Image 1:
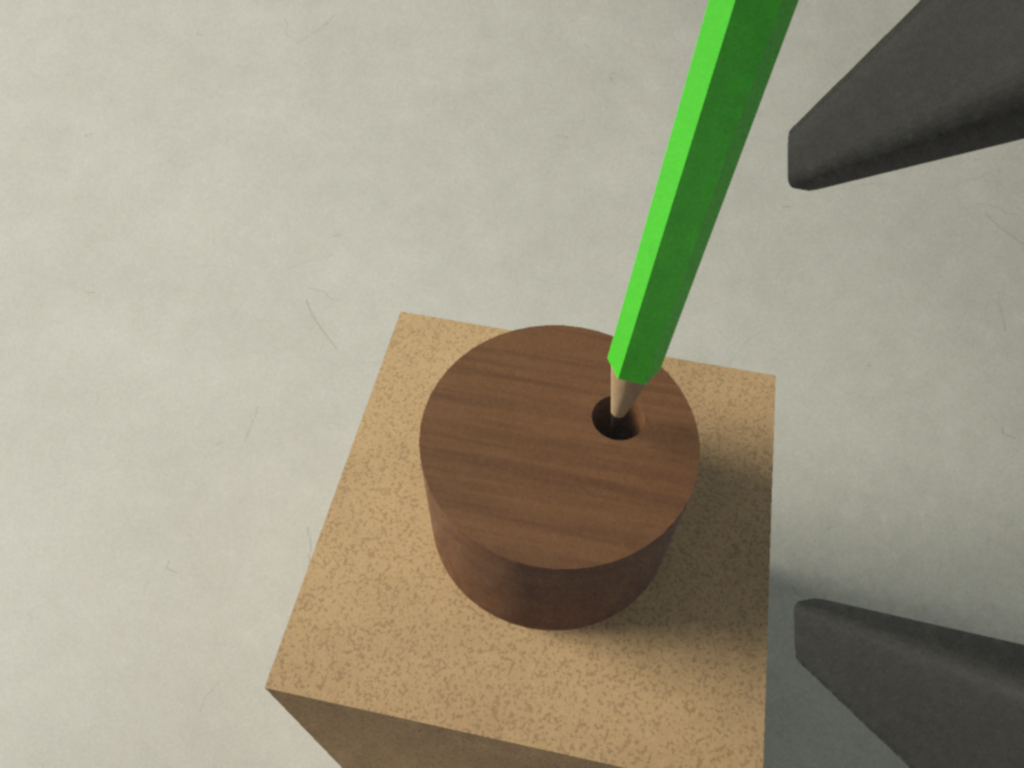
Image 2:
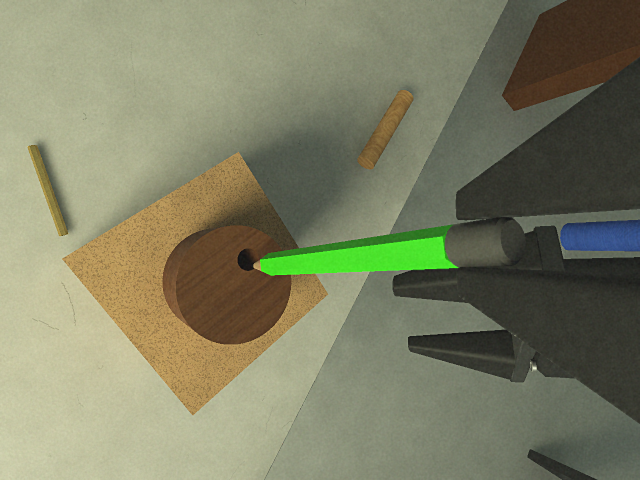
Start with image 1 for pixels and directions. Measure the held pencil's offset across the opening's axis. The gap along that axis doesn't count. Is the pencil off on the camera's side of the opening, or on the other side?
the camera's side

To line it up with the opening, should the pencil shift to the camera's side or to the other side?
the other side

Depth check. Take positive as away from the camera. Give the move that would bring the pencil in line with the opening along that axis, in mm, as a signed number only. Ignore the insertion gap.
+3.5

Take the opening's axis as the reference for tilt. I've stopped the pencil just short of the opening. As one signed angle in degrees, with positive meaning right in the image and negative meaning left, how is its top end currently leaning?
3°

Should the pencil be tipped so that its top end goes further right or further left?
left

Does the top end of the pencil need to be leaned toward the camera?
Yes

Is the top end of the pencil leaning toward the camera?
No

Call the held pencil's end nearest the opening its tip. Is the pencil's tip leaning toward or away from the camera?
It's leaning toward the camera.
